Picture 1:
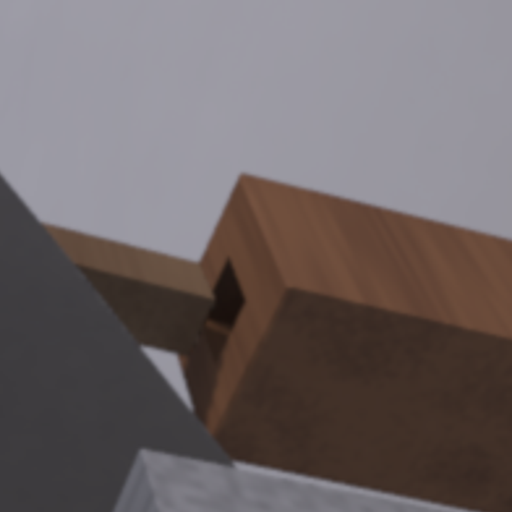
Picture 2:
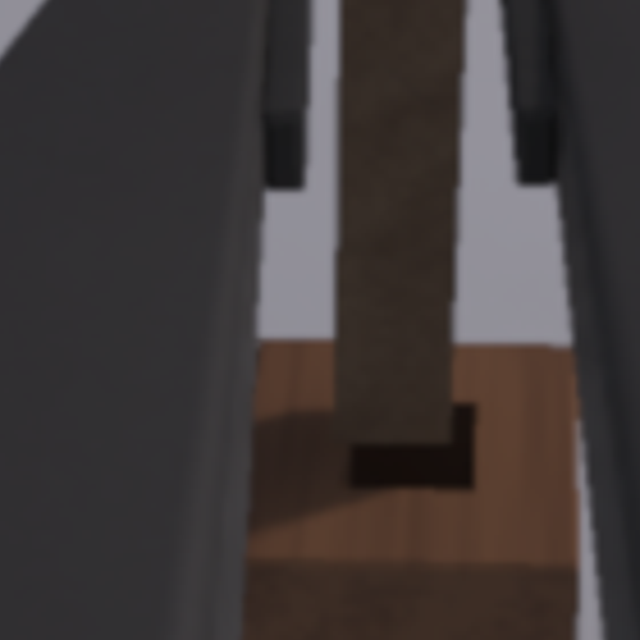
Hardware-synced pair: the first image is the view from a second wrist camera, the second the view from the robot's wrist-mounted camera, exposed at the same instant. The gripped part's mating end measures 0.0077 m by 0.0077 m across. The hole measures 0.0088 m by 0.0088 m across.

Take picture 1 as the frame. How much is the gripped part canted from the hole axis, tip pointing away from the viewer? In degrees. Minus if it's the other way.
+1
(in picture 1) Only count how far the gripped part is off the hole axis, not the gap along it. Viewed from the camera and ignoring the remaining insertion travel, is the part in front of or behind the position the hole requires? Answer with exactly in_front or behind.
behind
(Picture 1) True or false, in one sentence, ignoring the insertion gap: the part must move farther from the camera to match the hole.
False, it must not move farther from the camera.
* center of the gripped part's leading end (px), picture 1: (197, 310)
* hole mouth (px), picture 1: (222, 309)
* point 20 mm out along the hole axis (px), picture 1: (49, 269)
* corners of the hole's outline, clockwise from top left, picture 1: (228, 254), (246, 301), (215, 365), (199, 317)
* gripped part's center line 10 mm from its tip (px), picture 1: (113, 289)
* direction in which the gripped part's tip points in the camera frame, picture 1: [0.95, 0.25, 0.18]
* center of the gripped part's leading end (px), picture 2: (390, 409)
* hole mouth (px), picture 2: (410, 444)
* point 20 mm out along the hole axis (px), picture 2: (411, 197)
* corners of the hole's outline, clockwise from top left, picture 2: (348, 399), (477, 402), (474, 491), (339, 488)
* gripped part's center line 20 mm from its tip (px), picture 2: (397, 160)
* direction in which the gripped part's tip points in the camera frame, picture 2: [-0.04, 0.90, 0.44]
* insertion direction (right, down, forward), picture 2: [-0.02, 0.90, 0.45]
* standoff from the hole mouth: 2 mm
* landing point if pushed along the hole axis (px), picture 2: (390, 435)
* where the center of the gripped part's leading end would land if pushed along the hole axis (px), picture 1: (215, 314)
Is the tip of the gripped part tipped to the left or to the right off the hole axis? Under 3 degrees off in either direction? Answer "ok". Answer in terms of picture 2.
ok
